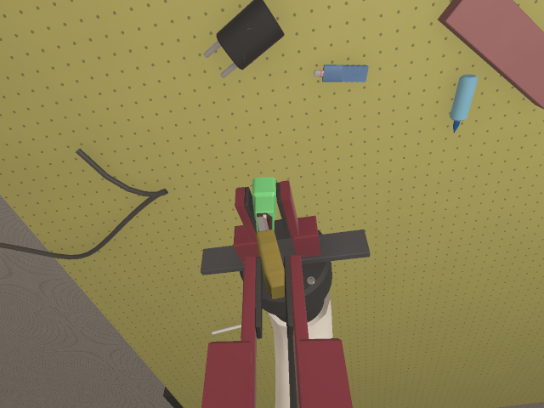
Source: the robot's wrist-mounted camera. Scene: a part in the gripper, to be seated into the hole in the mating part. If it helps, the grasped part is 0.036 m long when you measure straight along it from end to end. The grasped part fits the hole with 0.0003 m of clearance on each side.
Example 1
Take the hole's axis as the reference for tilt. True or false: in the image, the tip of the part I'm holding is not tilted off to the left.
False
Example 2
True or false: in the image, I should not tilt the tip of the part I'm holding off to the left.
True
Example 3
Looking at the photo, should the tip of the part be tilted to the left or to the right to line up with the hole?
To the right.
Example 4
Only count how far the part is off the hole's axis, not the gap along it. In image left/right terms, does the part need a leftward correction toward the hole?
No
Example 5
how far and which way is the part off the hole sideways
1.4 mm left
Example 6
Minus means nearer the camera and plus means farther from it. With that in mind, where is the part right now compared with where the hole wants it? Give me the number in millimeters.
-2.9 mm
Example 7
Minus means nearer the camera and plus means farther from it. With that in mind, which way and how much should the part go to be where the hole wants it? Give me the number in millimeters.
+2.9 mm
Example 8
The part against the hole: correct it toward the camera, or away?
away
